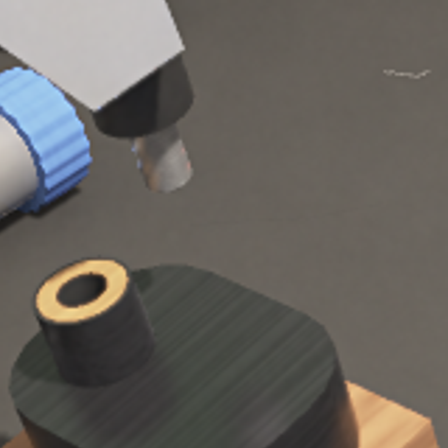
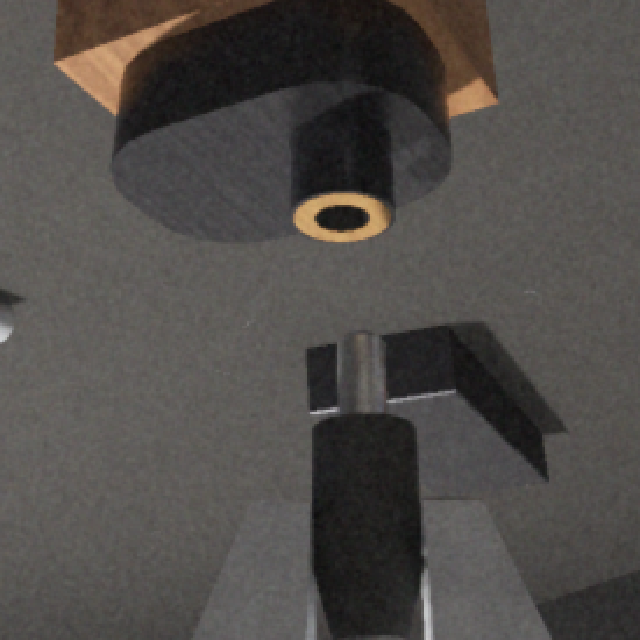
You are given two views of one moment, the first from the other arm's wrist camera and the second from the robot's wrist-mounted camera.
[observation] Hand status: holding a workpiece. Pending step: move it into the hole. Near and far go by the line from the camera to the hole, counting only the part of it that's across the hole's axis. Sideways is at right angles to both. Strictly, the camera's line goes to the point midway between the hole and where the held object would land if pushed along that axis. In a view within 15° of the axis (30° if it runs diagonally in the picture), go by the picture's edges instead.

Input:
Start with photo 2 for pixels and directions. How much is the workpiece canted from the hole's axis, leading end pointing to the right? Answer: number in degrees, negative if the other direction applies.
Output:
0
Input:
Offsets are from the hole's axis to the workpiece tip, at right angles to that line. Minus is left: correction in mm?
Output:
-1.7 mm
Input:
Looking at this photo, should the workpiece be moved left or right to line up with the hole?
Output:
It should be moved left.
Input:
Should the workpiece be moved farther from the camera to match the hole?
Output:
No
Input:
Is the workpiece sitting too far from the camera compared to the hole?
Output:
Yes
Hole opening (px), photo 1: (82, 290)
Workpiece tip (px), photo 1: (170, 183)
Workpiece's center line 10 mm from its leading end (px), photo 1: (146, 114)
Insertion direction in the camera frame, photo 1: [0.17, 0.82, 0.55]
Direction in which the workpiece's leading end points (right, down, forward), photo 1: [0.17, 0.82, 0.55]
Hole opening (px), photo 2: (342, 218)
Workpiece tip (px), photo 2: (360, 337)
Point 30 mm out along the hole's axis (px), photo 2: (349, 496)
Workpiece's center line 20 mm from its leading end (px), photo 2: (366, 515)
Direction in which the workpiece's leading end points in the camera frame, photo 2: [-0.01, -0.81, 0.59]
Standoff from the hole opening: 8.0 mm
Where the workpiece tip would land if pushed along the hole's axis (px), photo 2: (358, 274)
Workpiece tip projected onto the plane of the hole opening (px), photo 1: (189, 235)
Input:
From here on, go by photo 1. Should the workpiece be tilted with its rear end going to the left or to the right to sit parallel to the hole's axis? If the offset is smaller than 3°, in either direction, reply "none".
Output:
none
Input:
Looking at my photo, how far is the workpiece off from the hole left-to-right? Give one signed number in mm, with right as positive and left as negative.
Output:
+13.7 mm
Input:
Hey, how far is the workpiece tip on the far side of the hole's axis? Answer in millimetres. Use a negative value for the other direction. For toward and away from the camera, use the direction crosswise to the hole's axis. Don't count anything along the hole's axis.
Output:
2.7
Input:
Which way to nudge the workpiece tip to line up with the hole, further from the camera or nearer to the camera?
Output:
Nearer
